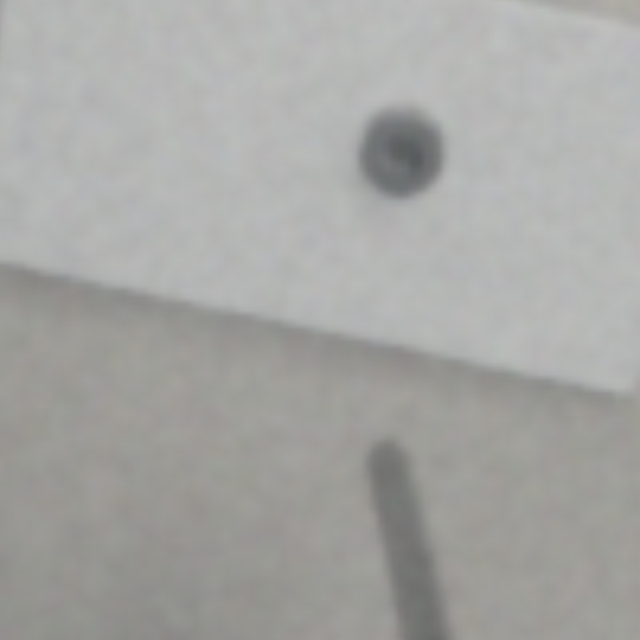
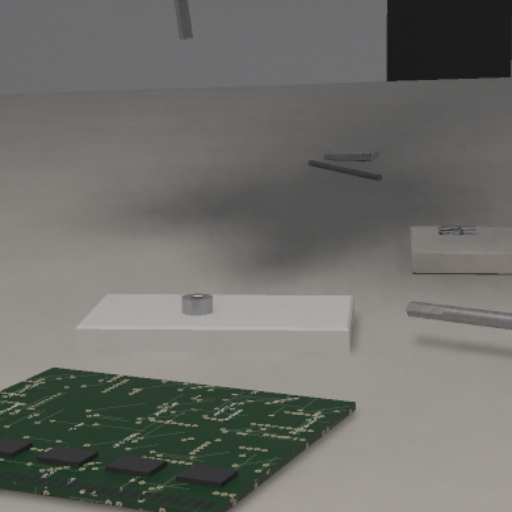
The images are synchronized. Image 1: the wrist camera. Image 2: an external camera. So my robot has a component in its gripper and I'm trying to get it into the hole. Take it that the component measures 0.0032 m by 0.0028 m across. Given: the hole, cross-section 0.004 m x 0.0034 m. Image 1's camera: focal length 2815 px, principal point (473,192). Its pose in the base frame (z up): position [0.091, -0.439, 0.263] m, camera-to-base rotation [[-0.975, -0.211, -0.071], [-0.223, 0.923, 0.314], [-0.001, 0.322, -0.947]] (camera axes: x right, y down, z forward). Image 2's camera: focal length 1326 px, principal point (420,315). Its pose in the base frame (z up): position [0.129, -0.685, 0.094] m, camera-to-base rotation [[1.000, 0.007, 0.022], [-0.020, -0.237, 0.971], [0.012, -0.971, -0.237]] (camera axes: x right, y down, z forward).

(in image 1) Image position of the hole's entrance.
(401,157)
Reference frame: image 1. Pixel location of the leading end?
(388,457)
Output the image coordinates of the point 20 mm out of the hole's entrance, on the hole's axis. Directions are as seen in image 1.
(395,231)
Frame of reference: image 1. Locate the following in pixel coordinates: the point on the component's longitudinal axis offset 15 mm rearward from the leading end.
(408,549)
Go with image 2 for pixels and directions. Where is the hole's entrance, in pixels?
(197,297)
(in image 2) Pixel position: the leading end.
(186,39)
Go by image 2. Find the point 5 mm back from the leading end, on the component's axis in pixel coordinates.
(183,18)
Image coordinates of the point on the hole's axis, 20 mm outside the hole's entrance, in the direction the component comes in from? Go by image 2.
(194,218)
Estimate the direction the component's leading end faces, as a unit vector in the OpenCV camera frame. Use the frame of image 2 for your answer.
[0.10, 0.96, 0.27]
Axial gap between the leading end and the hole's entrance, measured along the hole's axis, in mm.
63.4 mm
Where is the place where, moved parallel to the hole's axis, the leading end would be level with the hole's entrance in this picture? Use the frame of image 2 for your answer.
(193,295)
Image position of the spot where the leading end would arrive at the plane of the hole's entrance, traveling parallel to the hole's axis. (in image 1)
(408,171)
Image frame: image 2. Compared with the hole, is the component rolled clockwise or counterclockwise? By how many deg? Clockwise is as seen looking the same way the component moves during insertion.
Can't tell exactly from this view: somewhere between 19.0° clockwise and 26.0° counterclockwise. I'd look again from closer, or from another side.
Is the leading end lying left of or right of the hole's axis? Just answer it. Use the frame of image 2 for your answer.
left
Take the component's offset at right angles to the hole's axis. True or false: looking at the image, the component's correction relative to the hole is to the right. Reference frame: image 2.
True
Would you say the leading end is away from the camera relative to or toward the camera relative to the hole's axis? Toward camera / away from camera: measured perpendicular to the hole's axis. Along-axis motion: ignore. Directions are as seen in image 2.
away
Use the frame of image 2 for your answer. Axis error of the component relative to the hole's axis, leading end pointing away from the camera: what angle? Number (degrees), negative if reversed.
1.1
